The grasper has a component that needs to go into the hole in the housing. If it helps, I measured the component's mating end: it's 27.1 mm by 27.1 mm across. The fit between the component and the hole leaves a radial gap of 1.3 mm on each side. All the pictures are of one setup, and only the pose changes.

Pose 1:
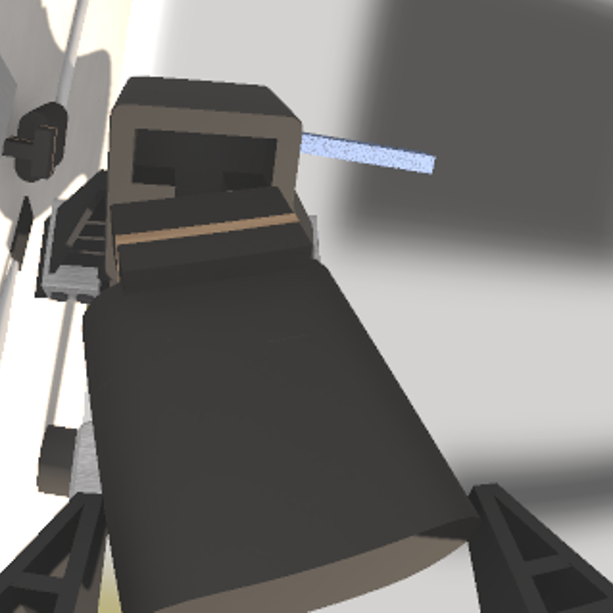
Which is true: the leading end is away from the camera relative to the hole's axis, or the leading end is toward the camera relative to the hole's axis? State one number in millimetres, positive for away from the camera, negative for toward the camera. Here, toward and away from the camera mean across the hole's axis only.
+0.2
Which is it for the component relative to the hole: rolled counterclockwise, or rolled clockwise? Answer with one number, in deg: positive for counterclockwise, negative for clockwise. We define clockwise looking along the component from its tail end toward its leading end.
+6

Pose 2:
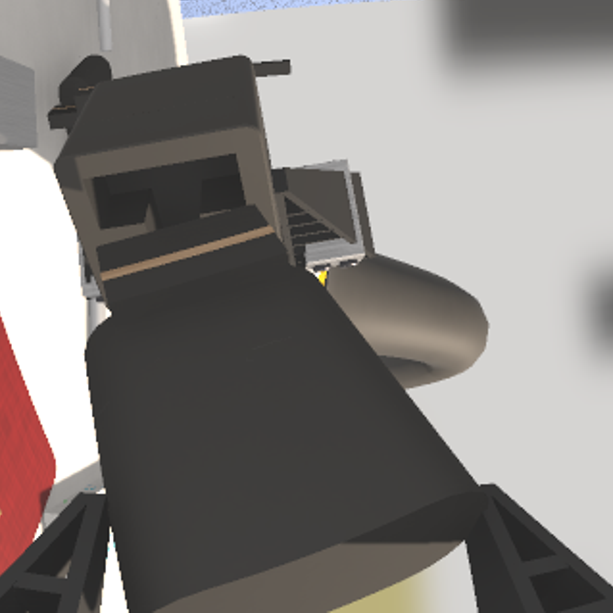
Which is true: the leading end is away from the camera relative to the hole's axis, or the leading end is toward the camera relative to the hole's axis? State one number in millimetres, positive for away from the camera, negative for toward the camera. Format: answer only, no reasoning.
+0.4
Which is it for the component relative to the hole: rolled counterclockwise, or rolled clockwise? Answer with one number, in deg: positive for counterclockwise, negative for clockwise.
-3

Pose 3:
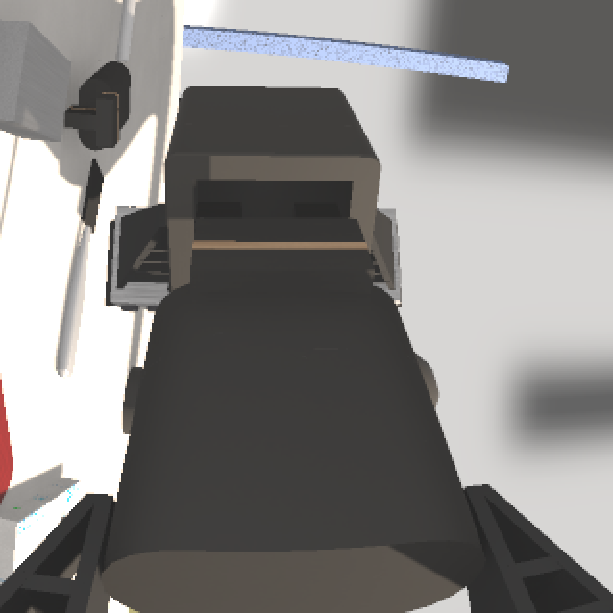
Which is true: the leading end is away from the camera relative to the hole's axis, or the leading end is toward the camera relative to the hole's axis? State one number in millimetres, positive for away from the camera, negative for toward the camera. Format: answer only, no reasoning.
0.0
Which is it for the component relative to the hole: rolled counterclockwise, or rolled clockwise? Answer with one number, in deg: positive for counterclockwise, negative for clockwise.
0
